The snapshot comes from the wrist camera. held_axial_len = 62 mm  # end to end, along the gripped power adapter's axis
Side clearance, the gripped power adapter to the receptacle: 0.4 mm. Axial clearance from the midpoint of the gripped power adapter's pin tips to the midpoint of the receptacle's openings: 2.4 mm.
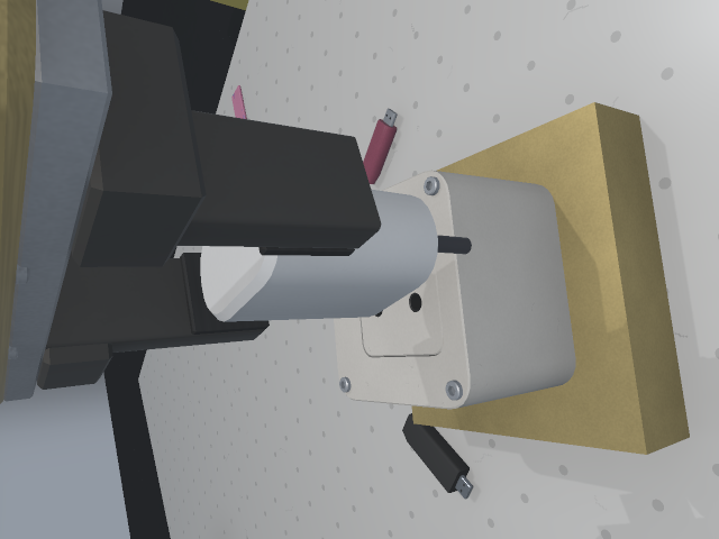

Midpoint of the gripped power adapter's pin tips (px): (442, 261)
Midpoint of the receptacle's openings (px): (395, 305)
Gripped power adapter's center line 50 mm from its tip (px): (279, 253)
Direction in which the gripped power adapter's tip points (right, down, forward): [0.81, 0.03, 0.59]
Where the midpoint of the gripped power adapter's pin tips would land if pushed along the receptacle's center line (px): (449, 261)

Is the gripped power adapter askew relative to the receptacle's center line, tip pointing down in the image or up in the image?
Down

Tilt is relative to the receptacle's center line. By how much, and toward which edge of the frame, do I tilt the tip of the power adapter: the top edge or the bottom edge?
2° toward the top edge

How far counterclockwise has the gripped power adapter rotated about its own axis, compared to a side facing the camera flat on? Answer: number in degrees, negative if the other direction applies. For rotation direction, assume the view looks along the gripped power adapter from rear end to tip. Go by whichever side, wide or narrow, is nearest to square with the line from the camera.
28

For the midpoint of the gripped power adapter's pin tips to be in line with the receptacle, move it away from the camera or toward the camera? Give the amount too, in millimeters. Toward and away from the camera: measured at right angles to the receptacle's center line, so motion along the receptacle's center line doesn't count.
Away, 24.4 mm

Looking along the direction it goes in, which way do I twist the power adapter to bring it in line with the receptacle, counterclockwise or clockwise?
Twist it 17° clockwise.

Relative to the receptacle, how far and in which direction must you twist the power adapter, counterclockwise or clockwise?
Twist it 17° clockwise.

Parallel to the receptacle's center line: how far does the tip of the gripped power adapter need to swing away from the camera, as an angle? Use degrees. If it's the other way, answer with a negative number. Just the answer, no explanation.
-1
